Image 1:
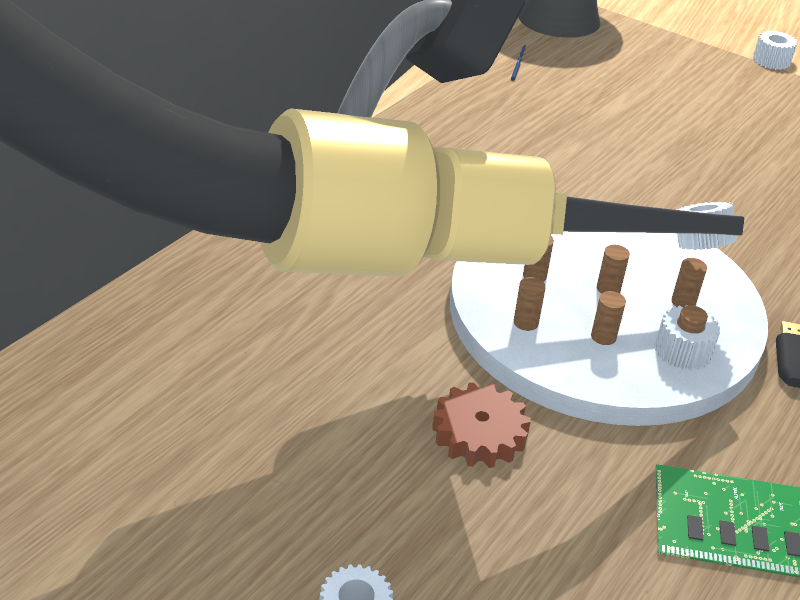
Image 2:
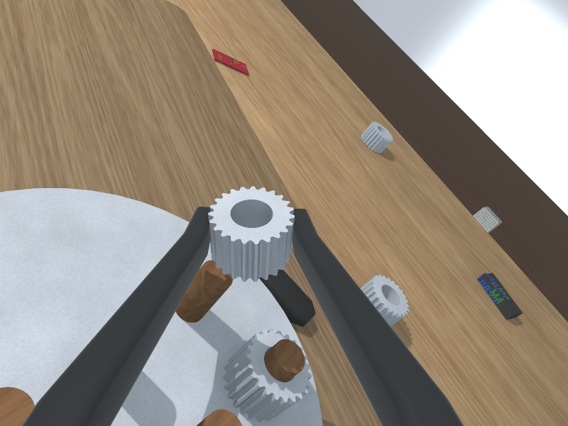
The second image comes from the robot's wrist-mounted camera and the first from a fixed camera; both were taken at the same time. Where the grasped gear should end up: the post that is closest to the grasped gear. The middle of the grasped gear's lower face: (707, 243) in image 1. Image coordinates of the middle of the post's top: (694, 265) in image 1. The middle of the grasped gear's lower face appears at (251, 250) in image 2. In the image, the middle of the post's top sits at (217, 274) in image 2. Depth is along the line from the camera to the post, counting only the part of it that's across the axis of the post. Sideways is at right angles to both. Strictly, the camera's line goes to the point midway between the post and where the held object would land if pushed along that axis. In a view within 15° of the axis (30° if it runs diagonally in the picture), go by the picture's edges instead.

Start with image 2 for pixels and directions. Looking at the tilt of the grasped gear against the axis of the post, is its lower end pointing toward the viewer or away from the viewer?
Away

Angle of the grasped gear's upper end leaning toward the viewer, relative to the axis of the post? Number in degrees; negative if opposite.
14

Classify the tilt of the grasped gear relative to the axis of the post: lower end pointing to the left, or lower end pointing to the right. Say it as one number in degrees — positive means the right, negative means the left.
26

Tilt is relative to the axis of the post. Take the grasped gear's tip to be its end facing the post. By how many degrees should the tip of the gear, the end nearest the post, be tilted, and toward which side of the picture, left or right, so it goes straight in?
26° to the left
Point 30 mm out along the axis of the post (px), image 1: (708, 218)
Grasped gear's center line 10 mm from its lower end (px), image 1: (705, 223)
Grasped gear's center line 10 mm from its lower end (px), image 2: (251, 230)
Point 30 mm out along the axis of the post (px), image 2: (258, 224)
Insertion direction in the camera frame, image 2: [-0.54, 0.64, 0.55]
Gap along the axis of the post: 17.7 mm
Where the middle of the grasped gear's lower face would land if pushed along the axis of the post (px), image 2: (227, 278)
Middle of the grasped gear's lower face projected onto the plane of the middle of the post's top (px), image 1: (699, 270)
